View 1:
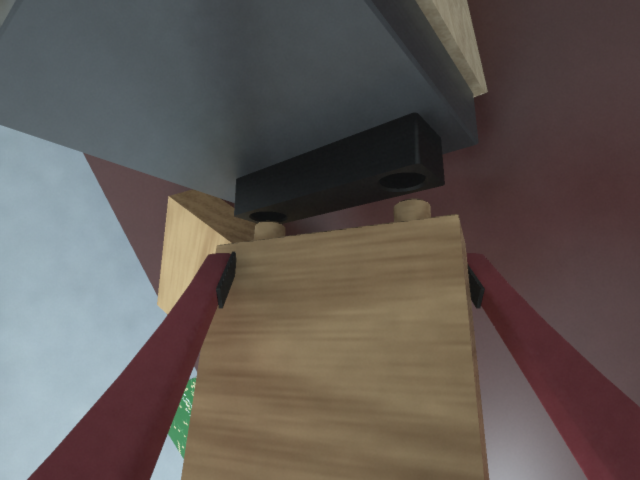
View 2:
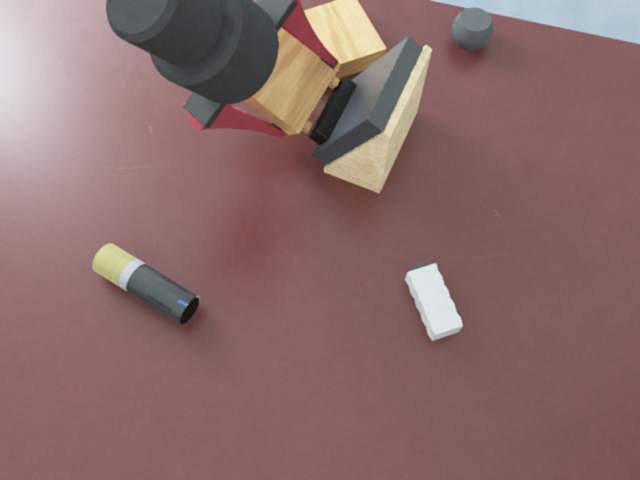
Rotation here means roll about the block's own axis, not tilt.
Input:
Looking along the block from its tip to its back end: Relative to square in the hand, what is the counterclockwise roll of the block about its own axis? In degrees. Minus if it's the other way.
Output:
-24

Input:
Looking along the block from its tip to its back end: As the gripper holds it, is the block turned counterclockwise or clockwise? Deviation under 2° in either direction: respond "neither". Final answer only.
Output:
clockwise
